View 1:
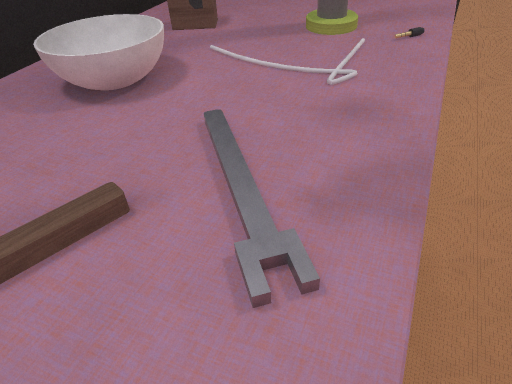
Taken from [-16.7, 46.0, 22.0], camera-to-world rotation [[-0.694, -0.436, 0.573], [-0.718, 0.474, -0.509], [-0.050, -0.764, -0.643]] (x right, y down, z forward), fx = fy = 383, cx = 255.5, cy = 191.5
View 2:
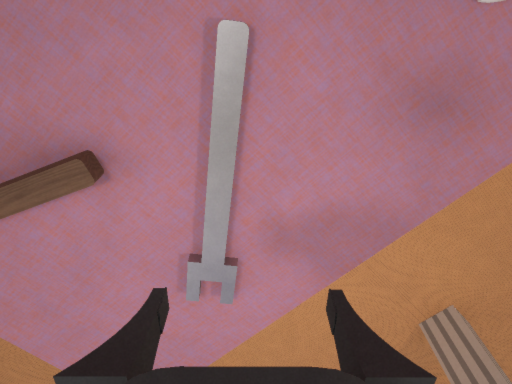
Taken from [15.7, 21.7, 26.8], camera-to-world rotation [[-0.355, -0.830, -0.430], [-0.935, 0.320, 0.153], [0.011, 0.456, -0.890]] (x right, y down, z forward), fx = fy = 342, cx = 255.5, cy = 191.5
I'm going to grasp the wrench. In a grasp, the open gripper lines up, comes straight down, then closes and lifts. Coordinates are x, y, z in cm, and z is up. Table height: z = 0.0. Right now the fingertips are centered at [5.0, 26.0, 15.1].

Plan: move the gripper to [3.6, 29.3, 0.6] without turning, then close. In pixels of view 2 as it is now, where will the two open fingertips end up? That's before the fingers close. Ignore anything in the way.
[178, 198] and [262, 199]

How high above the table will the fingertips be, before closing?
0.6 cm

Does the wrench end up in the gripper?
Yes.

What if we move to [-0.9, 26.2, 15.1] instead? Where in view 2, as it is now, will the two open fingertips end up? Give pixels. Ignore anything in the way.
[217, 376] and [353, 376]

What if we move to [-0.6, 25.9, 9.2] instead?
[227, 292] and [334, 293]

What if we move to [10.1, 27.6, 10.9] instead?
[113, 177] and [256, 179]

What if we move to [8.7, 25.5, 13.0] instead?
[151, 206] and [308, 208]
